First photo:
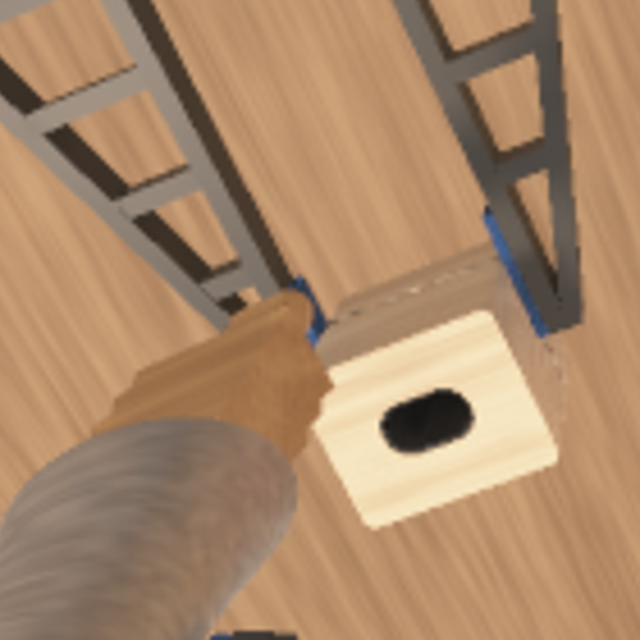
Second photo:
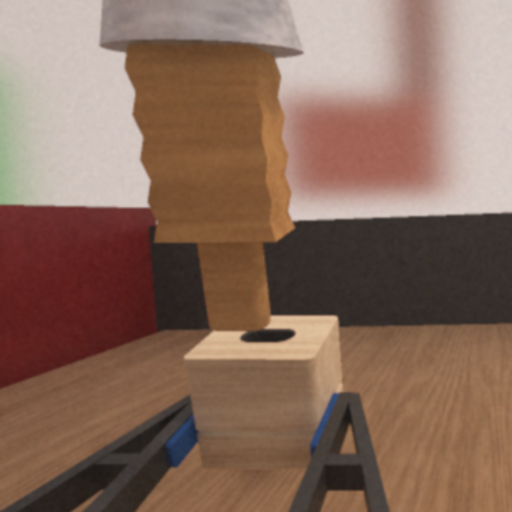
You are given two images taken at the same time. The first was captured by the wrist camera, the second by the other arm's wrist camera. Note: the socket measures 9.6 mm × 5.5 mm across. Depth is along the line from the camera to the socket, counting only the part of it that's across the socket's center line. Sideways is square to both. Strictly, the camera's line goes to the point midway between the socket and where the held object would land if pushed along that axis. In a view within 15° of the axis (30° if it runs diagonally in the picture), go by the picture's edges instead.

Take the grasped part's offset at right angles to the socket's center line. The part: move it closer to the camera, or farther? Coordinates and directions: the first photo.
Farther
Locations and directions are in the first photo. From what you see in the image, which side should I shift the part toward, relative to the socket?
The right
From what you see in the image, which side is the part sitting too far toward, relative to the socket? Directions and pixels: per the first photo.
The left
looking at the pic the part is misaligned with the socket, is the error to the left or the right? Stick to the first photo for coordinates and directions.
to the left
